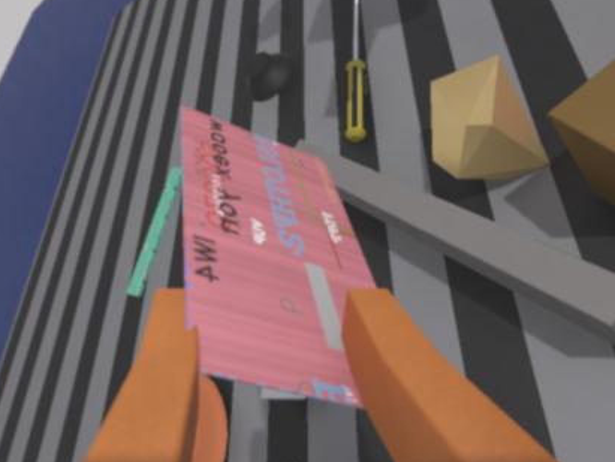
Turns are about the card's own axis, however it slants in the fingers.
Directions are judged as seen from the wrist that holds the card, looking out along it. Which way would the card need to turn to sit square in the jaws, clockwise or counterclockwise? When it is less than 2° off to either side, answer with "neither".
Counterclockwise
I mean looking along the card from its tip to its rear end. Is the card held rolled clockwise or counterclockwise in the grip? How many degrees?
Counterclockwise, 25.1°
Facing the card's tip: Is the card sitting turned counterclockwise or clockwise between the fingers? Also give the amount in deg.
Counterclockwise, 25.1°
